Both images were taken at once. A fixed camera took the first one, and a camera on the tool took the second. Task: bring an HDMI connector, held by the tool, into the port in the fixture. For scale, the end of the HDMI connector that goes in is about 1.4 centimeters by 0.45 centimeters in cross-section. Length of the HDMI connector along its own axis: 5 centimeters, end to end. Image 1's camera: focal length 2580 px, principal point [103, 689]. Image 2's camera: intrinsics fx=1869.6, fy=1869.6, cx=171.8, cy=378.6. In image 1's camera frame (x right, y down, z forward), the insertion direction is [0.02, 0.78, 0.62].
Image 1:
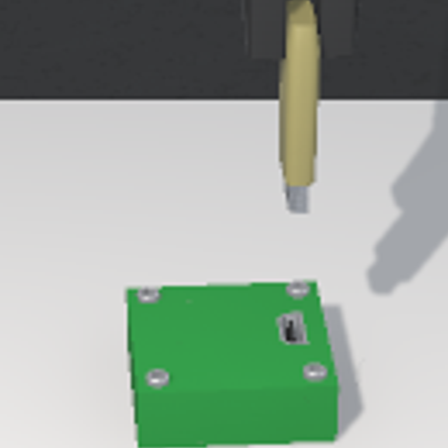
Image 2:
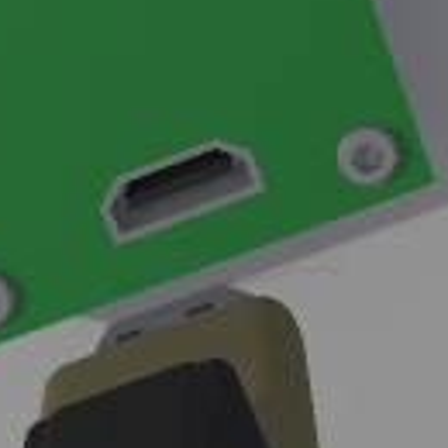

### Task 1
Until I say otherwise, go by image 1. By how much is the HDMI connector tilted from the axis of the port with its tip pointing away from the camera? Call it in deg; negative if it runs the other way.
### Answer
0

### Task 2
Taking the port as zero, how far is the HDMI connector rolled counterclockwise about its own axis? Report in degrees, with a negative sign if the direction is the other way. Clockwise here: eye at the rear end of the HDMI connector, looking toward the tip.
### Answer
0

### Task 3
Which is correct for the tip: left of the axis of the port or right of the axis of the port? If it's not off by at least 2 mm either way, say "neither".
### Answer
neither

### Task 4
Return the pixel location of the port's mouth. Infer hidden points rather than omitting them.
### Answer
[291, 328]

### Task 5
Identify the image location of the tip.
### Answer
[295, 201]

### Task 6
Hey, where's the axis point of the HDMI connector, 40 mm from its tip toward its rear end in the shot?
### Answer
[300, 51]

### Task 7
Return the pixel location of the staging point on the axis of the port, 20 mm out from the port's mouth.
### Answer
[293, 260]

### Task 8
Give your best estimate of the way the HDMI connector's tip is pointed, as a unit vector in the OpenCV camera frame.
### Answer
[0.02, 0.78, 0.62]

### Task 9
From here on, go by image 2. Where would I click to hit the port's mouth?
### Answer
[178, 188]

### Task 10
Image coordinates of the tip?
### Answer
[174, 326]

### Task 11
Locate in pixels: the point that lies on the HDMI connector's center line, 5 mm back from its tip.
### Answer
[174, 350]

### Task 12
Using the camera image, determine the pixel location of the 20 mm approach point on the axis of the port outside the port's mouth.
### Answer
[176, 257]

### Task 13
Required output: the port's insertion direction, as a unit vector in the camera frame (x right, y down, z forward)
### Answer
[0.01, -0.41, 0.91]

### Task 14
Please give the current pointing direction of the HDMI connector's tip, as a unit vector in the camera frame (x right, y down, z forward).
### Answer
[0.01, -0.41, 0.91]

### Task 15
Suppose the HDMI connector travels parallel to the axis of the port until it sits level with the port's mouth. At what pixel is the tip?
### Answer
[178, 188]

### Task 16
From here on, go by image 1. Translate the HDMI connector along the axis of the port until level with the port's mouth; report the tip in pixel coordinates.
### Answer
[291, 328]
